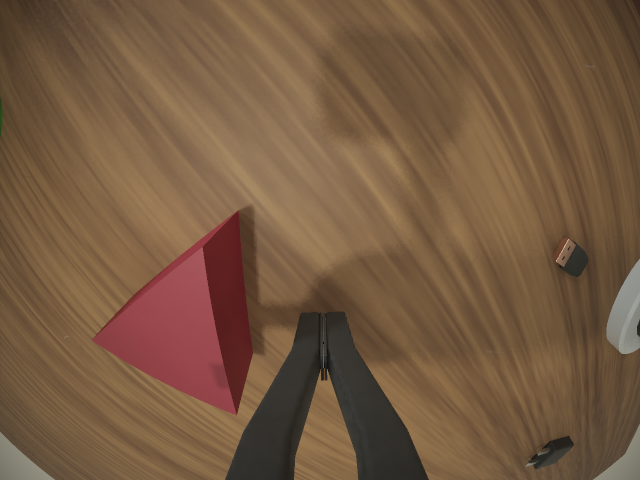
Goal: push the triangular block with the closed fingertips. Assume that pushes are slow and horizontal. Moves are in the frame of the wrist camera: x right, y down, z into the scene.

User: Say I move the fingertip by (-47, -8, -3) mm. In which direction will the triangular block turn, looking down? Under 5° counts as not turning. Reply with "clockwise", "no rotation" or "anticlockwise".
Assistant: no rotation

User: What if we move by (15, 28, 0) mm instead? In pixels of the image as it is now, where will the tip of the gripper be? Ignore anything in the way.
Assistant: (355, 379)

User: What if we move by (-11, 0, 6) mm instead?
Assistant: (298, 320)
